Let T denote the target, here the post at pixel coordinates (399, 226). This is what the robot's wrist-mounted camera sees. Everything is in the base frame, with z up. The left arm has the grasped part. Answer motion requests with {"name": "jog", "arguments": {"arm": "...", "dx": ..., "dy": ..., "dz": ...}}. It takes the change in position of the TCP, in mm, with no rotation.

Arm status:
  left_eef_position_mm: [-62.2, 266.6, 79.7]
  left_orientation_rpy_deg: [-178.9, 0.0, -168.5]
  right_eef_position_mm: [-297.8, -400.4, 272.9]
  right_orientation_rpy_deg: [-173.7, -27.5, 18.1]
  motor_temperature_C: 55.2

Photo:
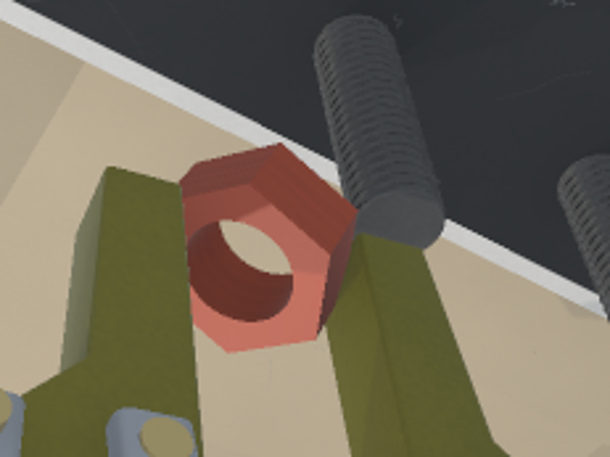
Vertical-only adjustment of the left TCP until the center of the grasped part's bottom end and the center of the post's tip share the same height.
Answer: {"name": "jog", "arguments": {"arm": "left", "dx": 0.0, "dy": 0.0, "dz": -6.2}}
